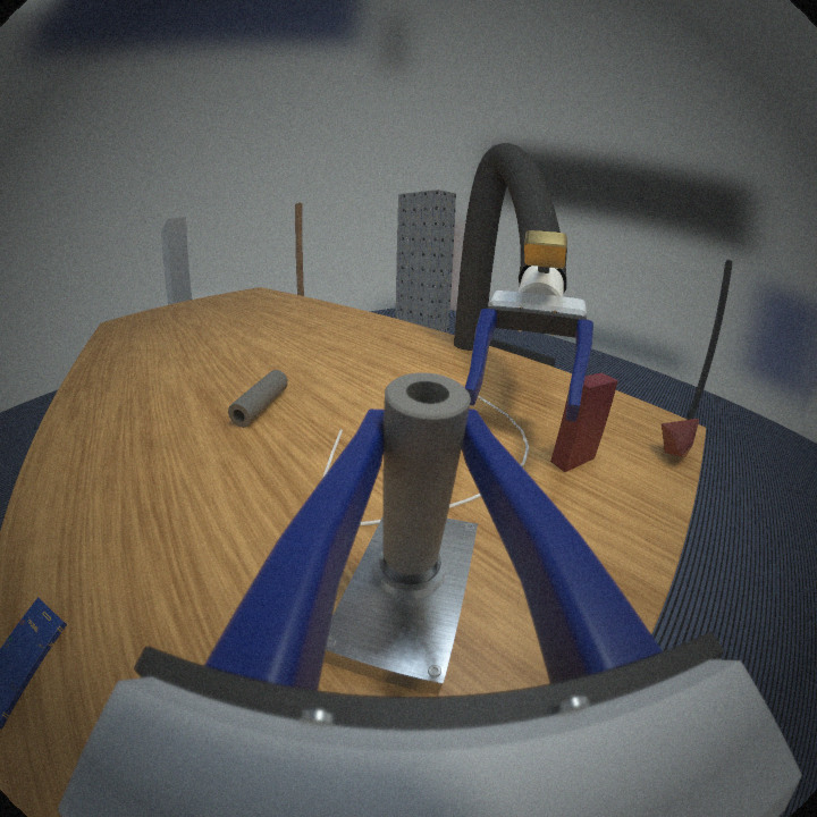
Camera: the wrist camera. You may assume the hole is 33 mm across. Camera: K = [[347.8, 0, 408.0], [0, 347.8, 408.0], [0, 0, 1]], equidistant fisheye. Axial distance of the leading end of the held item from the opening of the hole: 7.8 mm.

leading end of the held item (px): (410, 550)
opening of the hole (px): (410, 560)
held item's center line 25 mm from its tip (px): (413, 525)
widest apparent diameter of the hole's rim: 55 px
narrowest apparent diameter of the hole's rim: 42 px
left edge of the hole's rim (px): (382, 558)
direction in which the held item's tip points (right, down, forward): [-0.06, 0.83, 0.56]
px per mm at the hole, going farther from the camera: 1.3
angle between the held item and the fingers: 77 deg
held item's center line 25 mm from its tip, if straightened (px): (412, 521)
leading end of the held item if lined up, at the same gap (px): (410, 552)
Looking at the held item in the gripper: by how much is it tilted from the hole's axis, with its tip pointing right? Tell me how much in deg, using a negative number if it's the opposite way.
-2
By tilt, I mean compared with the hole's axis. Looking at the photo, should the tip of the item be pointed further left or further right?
It should be pointed further right.
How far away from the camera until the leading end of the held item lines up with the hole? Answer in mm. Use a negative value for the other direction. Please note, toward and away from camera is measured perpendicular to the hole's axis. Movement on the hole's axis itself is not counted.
-1.3
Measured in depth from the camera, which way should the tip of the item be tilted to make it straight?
Toward the camera
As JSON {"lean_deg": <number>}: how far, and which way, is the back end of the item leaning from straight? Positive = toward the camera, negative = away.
{"lean_deg": 7}
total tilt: 7 deg
